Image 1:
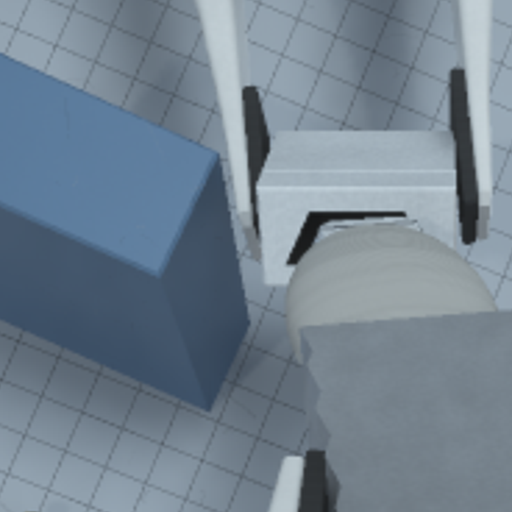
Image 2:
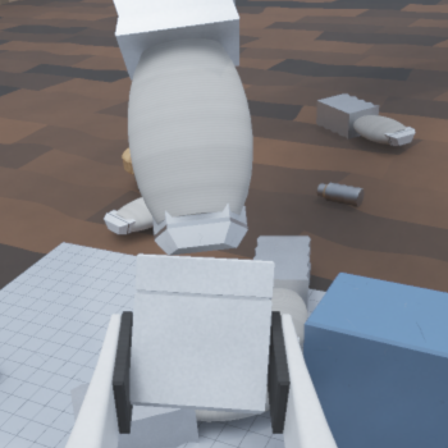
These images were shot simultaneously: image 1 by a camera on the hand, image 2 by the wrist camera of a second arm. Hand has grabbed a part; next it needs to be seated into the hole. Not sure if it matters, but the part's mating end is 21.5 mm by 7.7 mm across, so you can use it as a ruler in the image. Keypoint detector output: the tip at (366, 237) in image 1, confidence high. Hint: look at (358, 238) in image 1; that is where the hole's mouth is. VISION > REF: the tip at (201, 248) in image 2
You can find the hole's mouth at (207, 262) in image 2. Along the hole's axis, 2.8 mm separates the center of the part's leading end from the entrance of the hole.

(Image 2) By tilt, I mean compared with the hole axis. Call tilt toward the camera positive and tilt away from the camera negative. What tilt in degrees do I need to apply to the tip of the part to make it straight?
-5°
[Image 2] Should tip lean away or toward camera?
away
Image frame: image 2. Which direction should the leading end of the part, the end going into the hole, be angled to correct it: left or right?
left
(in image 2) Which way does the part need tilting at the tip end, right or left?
Left
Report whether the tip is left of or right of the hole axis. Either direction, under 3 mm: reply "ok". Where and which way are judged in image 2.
ok
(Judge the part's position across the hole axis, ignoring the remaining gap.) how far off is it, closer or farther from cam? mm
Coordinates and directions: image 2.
closer, 1.0 mm
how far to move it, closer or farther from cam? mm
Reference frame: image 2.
farther, 1.0 mm
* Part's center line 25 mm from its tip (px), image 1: (390, 311)
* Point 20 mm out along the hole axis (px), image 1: (350, 285)
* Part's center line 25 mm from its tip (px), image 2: (190, 140)
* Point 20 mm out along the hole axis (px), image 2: (213, 173)
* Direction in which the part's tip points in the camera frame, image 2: [0.10, 0.99, -0.07]
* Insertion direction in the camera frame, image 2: [-0.06, 1.00, 0.02]
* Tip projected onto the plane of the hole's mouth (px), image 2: (200, 261)
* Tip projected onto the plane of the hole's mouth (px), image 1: (367, 231)
